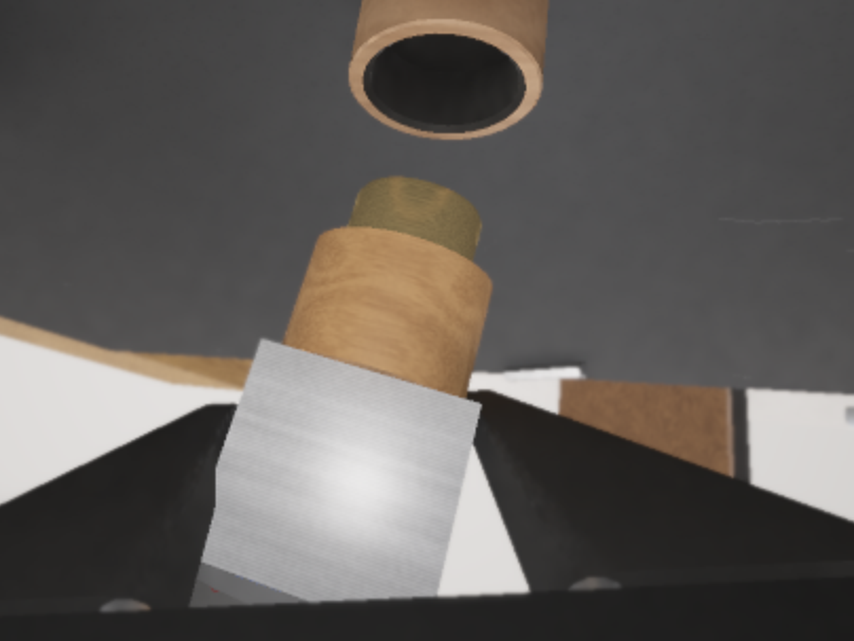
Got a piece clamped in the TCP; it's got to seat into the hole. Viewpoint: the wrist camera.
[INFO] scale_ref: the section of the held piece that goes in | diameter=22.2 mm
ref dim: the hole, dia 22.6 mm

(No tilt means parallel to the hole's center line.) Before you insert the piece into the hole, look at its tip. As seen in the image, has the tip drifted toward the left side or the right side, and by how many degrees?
The right side, 8 degrees
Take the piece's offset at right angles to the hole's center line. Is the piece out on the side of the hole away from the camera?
Yes
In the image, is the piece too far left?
Yes
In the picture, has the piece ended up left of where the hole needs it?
Yes
